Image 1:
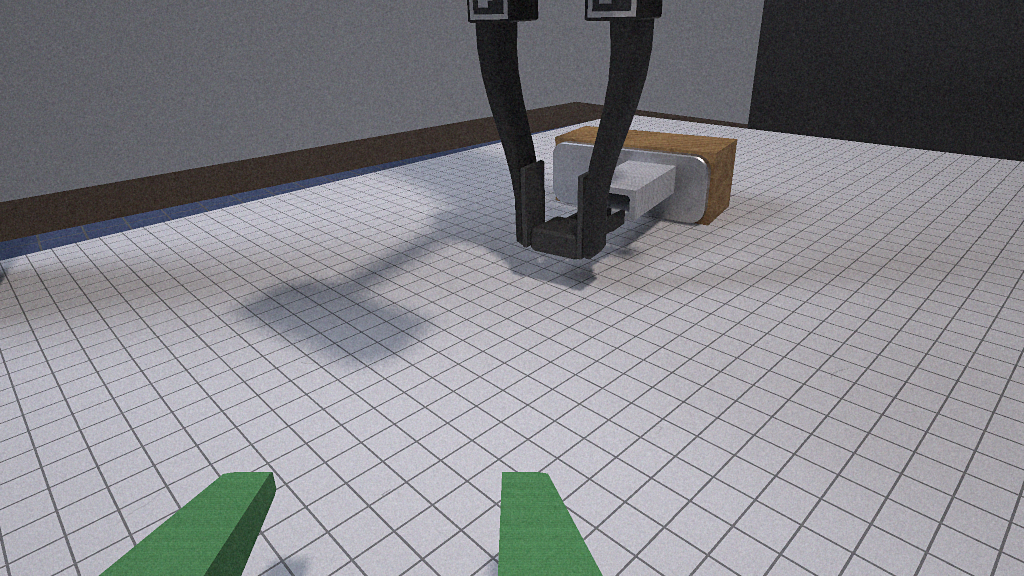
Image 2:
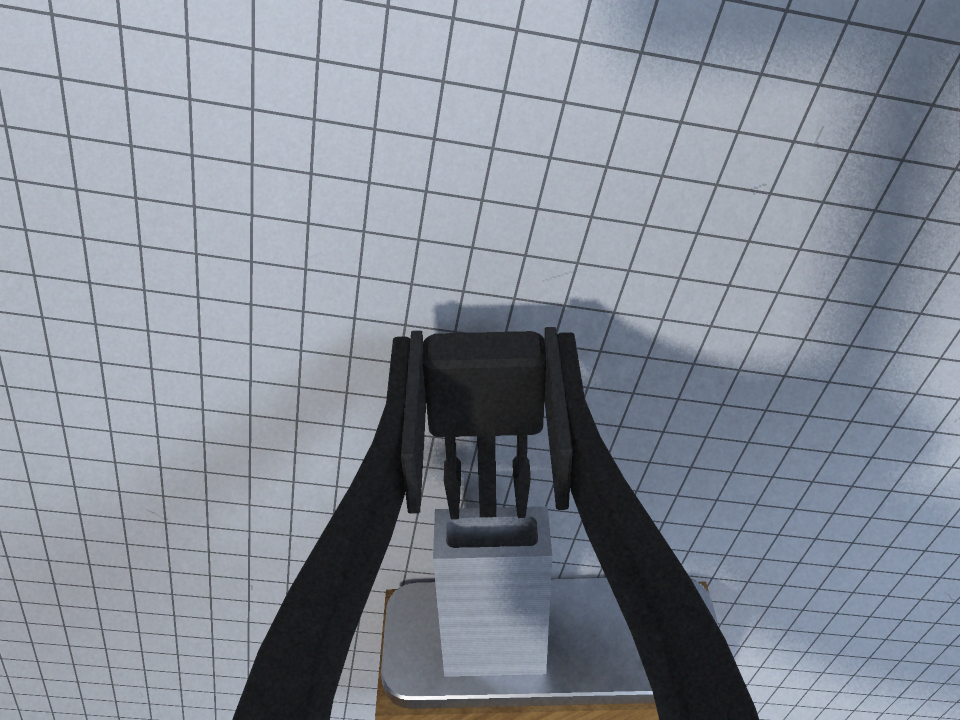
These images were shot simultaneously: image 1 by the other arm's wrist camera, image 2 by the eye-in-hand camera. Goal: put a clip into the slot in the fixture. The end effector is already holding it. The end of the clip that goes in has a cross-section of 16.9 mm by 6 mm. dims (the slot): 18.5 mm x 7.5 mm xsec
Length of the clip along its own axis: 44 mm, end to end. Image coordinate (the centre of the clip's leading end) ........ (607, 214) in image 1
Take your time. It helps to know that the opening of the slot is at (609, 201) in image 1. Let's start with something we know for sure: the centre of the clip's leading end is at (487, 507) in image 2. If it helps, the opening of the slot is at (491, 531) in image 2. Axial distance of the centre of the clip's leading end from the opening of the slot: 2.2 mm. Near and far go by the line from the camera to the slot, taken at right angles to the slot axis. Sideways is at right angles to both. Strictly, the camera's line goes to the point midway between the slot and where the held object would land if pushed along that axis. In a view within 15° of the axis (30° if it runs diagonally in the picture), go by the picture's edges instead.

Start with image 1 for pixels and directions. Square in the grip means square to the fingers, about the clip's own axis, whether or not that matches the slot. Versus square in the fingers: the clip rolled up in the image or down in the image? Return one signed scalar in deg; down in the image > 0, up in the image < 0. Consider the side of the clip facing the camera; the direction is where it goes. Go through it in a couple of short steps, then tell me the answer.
Across its tip, its midline runs from (607, 220) to (608, 207)
Square in the fingers, that would run from (607, 220) to (608, 207)
So it's rolled about 0°
So: 0
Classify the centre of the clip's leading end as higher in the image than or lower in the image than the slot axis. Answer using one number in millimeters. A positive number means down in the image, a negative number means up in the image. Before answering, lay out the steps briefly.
Tip at (607, 214), slot at (609, 201)
Gap along the axis ≈ 2.2 mm
Pushed straight in, it lands at (610, 212)
Its miss has a component of 9.9 px down in the image
Scale that way ≈ 2.4 px/mm
Offset = 9.9 / 2.4 = 4.1 mm
So: 4.1
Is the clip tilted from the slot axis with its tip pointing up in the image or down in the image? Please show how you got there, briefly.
Tip at (607, 214)
30 mm back along its center line: (572, 233)
If it were straight, that would be at (572, 236)
The difference has a component of 2.5 px up in the image
At about 2.64 px/mm, that's 2.5 / 2.64 = 0.9 mm
Its tail end leans asin(0.9 / 30) = 2° that way, so its tip points down in the image
So: down
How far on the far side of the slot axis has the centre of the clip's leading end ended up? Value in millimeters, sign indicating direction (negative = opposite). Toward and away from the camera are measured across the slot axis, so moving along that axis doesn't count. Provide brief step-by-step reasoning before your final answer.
Image 1: tip at (607, 214), slot at (609, 201)
Image 2: tip at (487, 507), slot at (491, 531)
Let g be the gap along the axis, d the offset away from image 1's camera, and s the offset downward in image 1
s ≈ 4.1 mm
In image 1 it looks 3.0 mm out along the axis: 0.51 g + 0.86 d - 0.01 s = 3.0
In image 2 it looks -0.7 mm across the axis (right is positive): 0.79 d - 0.61 s = -0.7
Solving: g = 2.1 mm, d = 2.3 mm
So: 2.3
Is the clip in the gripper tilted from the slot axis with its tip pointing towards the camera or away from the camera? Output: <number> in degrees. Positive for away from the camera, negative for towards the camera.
1
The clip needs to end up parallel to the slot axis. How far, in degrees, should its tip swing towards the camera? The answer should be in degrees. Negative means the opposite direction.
1
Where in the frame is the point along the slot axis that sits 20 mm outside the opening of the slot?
(586, 215)
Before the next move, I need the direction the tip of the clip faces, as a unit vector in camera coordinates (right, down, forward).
[0.56, -0.34, 0.75]
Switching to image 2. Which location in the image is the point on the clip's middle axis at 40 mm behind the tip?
(484, 362)
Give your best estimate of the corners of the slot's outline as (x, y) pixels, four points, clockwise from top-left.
(446, 518), (536, 516), (538, 545), (446, 548)
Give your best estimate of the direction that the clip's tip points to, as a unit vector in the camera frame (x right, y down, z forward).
[0.02, 0.74, 0.67]
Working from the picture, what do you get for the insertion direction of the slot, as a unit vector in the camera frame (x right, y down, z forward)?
[0.02, 0.77, 0.64]
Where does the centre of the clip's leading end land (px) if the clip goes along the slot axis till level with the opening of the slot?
(488, 513)
